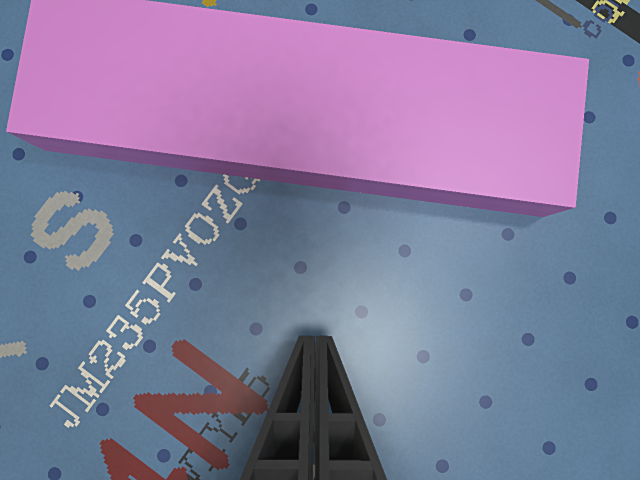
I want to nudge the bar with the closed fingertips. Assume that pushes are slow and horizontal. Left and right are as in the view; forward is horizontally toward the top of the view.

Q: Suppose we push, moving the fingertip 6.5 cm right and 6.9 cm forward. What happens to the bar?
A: It slides, and turns counterclockwise by about 25° (seen from above).

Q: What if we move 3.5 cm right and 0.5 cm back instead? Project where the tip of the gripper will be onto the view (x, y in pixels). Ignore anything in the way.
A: (459, 380)

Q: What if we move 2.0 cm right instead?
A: (394, 359)
